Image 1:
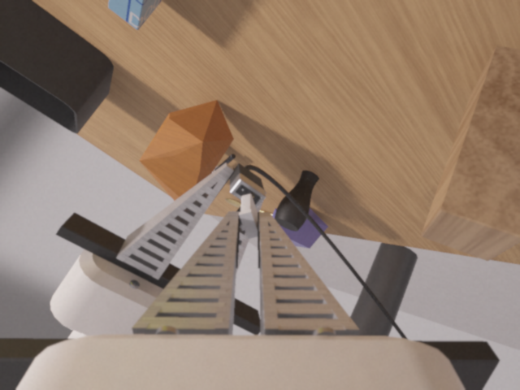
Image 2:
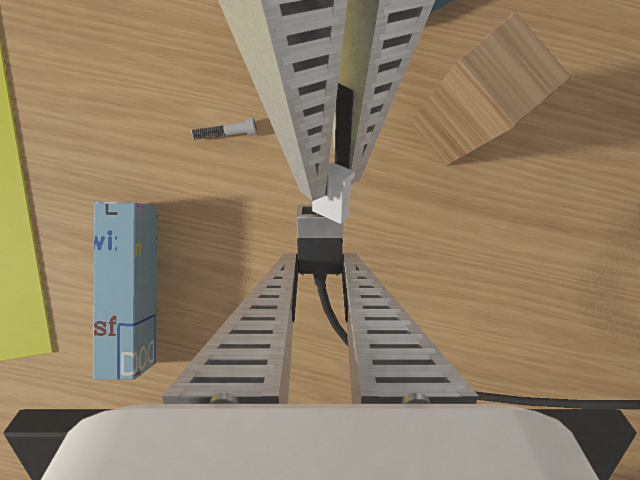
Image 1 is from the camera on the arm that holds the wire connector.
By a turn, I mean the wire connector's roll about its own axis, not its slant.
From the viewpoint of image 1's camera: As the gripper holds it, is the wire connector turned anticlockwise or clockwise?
anticlockwise
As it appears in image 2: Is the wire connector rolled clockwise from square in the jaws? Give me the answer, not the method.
no
